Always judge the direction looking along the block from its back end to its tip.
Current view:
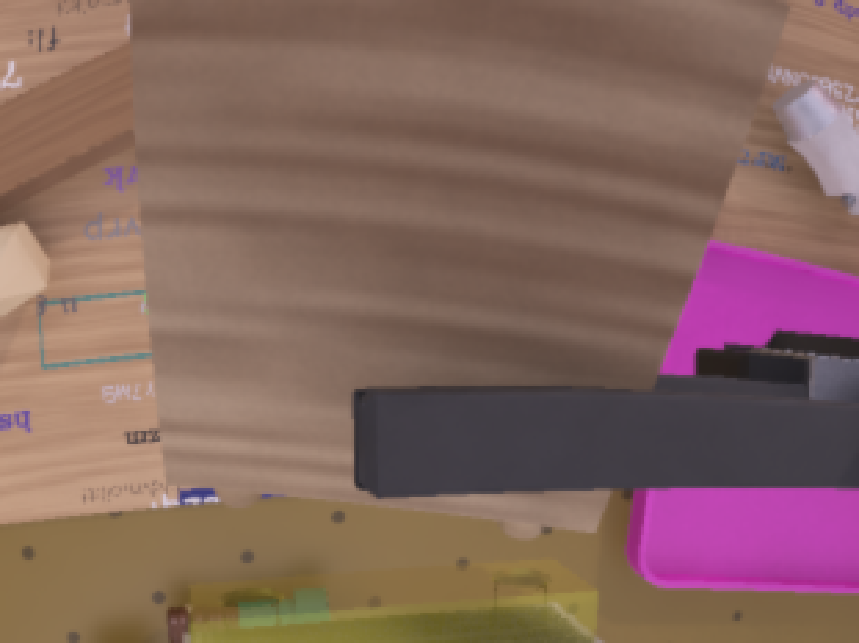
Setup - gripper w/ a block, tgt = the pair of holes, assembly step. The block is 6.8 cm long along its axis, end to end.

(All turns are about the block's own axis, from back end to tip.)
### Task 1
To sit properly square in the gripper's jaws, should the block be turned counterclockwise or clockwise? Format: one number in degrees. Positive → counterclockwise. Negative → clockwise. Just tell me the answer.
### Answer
14
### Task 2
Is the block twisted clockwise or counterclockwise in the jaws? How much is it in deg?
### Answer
14 degrees clockwise
